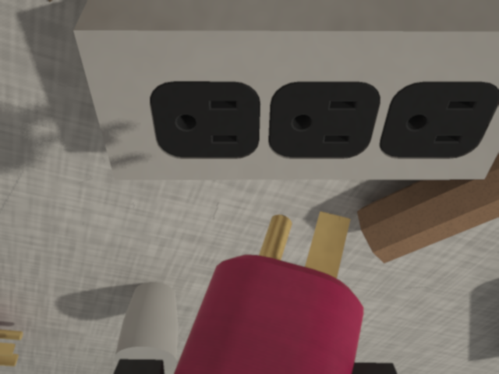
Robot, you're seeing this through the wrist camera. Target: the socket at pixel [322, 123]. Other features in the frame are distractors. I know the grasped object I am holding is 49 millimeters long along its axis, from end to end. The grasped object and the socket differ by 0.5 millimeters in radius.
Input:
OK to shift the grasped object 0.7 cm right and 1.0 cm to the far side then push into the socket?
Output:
Not yet. Swing the grasped object's rear end 19° right and 3° to the near side, pivoting on its tip. Then make that move, and push it straight in.
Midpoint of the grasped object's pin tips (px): (308,225)
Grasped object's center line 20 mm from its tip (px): (284,309)
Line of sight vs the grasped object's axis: 58°
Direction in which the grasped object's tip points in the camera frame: [0.30, -0.77, 0.56]
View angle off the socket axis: 40°
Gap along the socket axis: 4.5 cm
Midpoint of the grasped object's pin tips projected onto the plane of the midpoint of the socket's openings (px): (293,101)
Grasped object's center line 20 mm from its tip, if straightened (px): (318,308)
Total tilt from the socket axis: 20°
